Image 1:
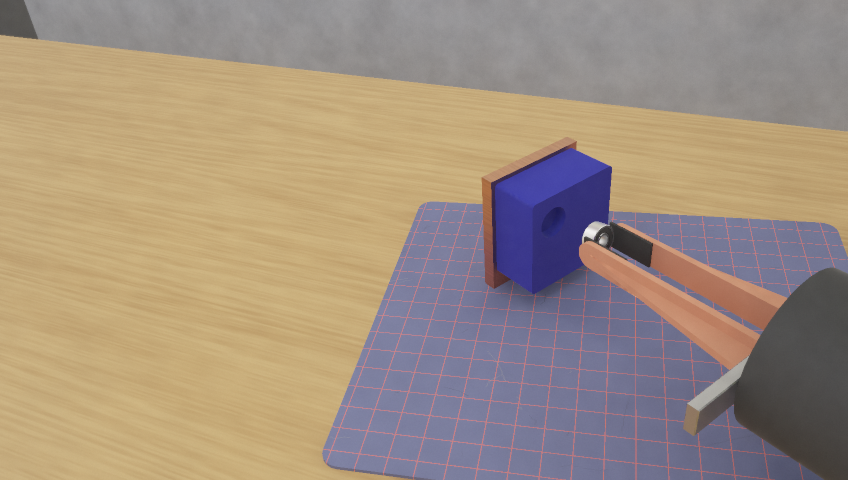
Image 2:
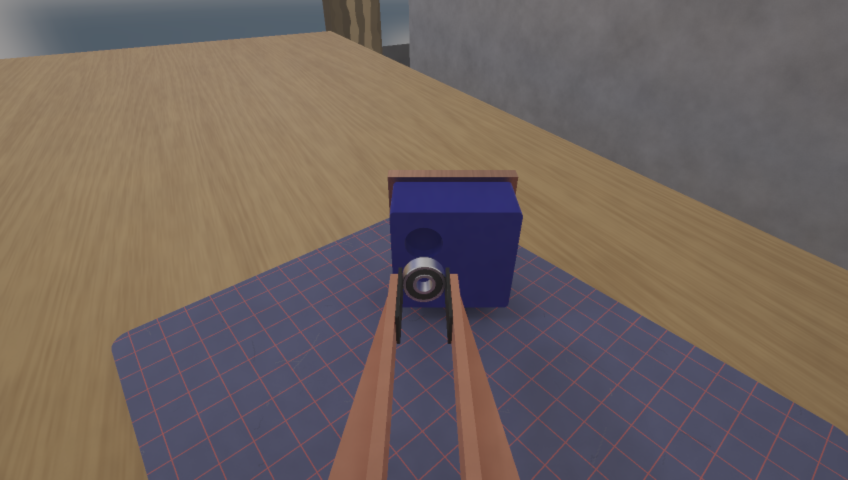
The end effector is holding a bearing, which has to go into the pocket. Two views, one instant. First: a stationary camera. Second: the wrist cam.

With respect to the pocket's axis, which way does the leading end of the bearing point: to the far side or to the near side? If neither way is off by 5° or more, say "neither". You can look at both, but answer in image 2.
far side

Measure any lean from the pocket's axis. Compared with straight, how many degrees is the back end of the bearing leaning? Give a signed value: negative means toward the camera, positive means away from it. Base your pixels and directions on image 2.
-7°

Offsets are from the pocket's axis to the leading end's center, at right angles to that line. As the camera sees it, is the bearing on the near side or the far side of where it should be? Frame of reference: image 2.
the near side

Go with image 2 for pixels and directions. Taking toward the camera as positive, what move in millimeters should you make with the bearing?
-4.7 mm

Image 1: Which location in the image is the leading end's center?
[593, 237]

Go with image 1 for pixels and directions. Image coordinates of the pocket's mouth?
[553, 222]

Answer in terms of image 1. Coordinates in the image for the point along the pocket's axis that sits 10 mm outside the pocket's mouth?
[566, 229]

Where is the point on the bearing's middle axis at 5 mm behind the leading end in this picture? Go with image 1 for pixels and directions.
[600, 240]

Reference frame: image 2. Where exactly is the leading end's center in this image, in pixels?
[423, 275]

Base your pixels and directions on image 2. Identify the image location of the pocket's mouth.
[423, 243]

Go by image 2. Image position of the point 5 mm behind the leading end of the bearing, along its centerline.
[424, 281]

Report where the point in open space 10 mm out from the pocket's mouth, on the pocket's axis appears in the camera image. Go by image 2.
[423, 256]

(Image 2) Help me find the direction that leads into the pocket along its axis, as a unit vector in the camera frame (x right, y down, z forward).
[0.00, -0.59, 0.81]

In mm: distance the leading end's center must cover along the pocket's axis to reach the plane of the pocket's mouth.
29.6 mm

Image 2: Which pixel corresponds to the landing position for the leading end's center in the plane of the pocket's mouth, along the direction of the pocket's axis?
[423, 236]

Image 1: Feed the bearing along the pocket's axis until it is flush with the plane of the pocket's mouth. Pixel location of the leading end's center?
[553, 215]

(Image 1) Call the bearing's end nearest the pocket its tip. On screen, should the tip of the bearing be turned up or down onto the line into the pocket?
up

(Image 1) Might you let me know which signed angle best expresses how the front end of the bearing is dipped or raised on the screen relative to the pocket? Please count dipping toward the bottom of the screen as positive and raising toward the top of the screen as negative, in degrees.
+7°
